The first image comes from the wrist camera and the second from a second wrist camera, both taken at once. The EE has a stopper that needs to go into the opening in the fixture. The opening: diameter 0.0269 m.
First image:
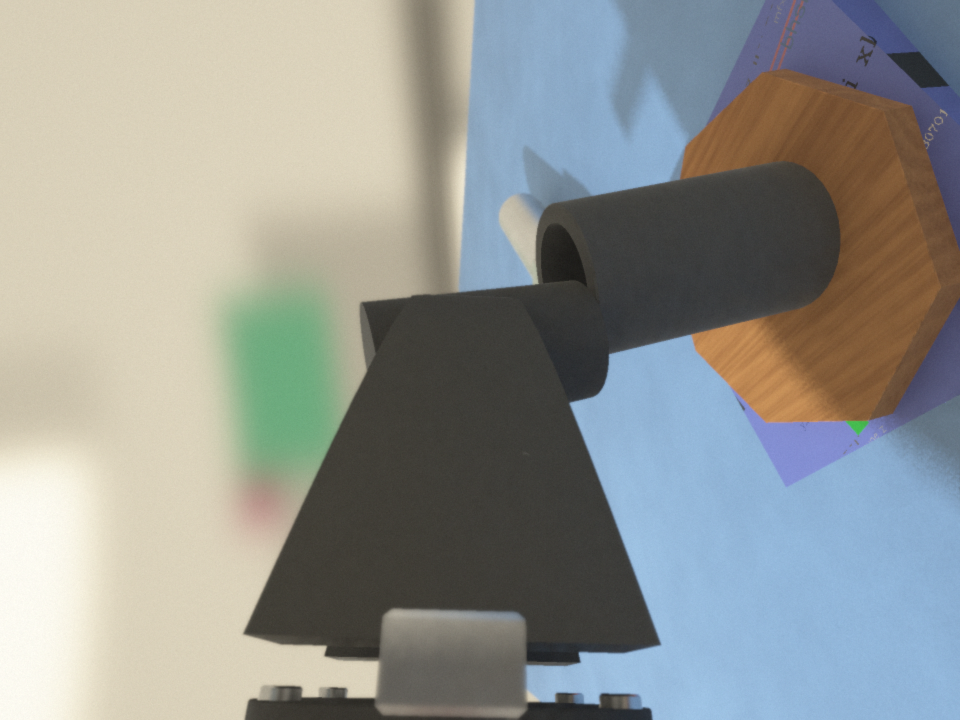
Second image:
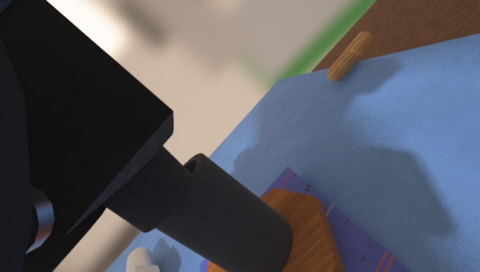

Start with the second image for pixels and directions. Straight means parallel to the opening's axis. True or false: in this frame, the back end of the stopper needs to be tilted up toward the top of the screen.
False

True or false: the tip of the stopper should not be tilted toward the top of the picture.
False

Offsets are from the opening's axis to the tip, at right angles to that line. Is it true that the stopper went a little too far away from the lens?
No

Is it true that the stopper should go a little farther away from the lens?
Yes

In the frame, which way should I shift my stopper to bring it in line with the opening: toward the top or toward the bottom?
top

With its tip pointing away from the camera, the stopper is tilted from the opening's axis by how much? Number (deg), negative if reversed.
2
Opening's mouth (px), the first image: [562, 284]
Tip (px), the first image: [578, 339]
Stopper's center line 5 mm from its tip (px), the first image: [557, 343]
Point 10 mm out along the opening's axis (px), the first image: [520, 293]
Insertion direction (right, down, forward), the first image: [0.96, -0.22, 0.17]
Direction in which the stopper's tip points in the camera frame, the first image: [0.95, -0.17, 0.26]
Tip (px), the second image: [168, 201]
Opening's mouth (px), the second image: [175, 185]
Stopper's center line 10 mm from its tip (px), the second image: [147, 183]
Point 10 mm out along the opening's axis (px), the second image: [156, 171]
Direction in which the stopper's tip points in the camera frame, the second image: [0.65, 0.70, 0.29]
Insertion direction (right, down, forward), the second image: [0.72, 0.63, 0.30]
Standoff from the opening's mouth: 1.5 mm
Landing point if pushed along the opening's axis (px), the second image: [171, 203]
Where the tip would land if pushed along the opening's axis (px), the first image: [585, 338]
